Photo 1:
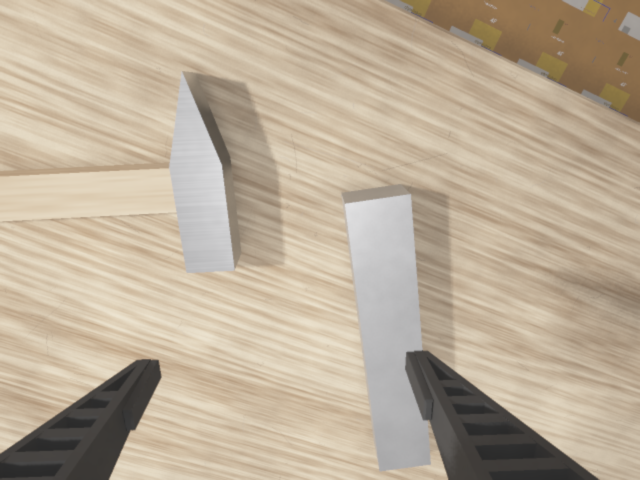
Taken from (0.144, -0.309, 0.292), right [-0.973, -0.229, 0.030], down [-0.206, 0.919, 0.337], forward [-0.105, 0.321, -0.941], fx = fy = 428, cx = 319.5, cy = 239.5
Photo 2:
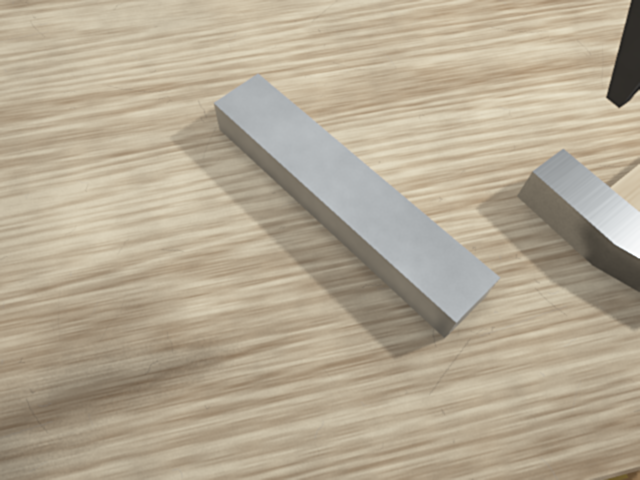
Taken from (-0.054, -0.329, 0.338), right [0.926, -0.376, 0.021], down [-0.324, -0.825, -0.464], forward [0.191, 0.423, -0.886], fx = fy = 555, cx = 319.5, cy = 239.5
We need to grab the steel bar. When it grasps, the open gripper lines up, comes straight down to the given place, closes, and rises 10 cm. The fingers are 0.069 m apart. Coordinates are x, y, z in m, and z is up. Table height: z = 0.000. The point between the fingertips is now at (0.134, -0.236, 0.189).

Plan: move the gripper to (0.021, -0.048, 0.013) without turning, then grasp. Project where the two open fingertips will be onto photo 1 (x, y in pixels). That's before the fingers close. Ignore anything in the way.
(340, 445) and (422, 442)

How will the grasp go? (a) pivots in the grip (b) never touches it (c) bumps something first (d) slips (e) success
c

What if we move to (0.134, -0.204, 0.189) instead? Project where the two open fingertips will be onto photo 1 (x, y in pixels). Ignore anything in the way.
(149, 452) and (375, 444)

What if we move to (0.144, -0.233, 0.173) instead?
(146, 338) and (363, 331)

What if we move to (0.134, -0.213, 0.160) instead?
(179, 369) and (369, 363)

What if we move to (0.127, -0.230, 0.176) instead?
(194, 359) and (412, 353)

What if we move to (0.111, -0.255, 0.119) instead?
(274, 237) and (434, 233)

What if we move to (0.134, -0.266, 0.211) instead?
(143, 314) and (468, 305)

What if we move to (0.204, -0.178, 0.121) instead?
(41, 351) and (192, 346)

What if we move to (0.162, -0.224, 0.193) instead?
(50, 393) and (300, 385)
